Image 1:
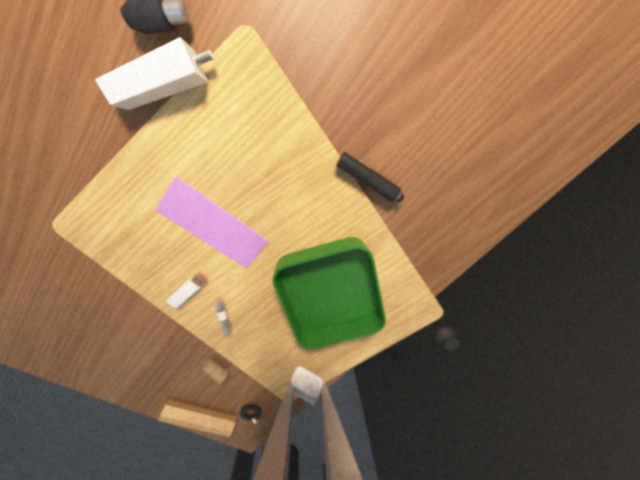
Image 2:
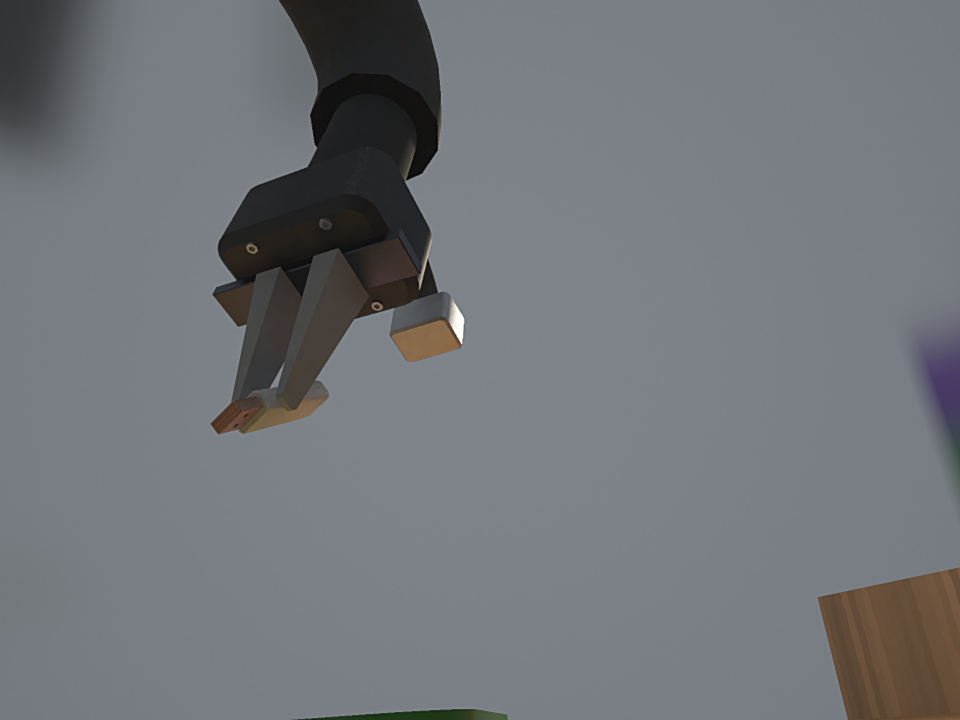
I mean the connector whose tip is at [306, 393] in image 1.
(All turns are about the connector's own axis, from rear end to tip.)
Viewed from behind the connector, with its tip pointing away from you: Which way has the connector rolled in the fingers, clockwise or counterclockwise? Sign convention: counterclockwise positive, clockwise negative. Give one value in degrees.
-27
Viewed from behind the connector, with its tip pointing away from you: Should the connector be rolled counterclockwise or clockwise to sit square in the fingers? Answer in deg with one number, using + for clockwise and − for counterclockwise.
-27
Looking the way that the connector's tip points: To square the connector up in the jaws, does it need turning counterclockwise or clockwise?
Counterclockwise
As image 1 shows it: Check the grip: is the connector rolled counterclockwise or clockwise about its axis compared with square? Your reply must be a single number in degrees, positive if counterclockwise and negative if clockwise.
-27
